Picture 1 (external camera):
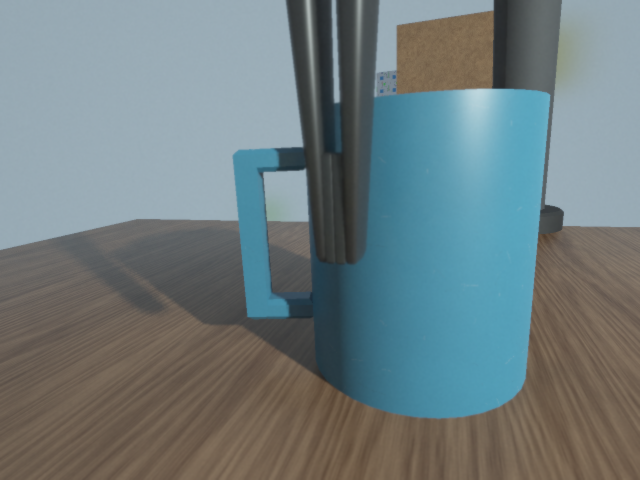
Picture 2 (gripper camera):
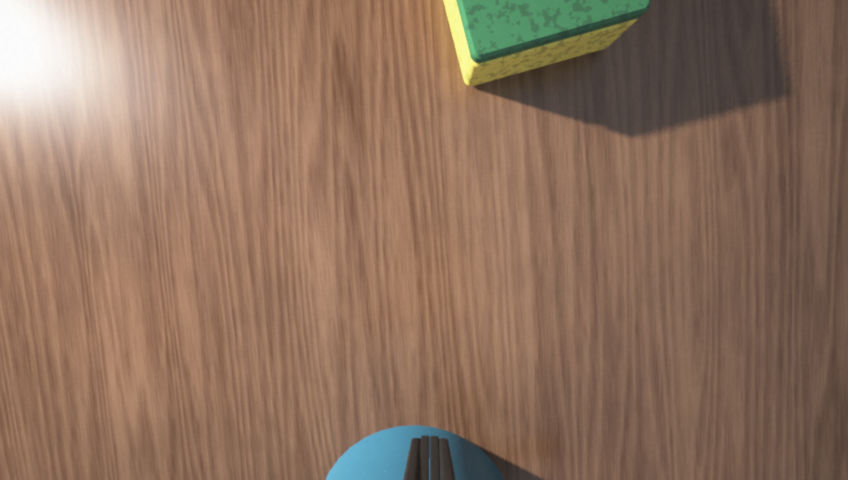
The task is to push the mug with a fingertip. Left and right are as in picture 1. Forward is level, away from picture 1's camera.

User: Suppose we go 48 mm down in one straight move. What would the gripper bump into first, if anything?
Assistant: Nothing
